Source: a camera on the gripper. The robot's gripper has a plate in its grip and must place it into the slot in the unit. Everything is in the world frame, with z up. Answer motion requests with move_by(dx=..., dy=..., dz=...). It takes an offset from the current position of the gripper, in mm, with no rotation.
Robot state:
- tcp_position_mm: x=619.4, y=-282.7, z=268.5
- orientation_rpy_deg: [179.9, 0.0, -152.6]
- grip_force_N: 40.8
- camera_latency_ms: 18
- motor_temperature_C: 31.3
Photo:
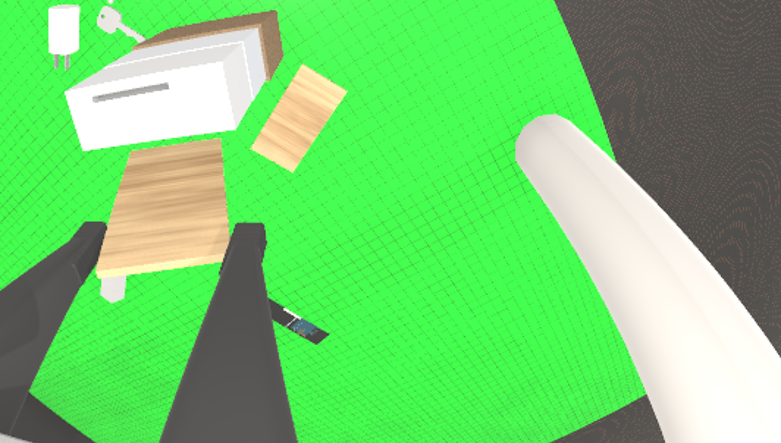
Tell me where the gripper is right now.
x=619.4, y=-282.7, z=268.5
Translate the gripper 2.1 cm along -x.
move_by(dx=-21.0, dy=0.0, dz=0.0)
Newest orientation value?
[179.9, 0.0, -152.6]
